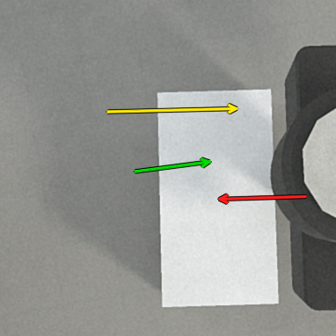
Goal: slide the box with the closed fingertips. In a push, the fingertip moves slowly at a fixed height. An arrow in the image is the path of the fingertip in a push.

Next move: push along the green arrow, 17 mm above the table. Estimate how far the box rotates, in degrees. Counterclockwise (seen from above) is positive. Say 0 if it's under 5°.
-22
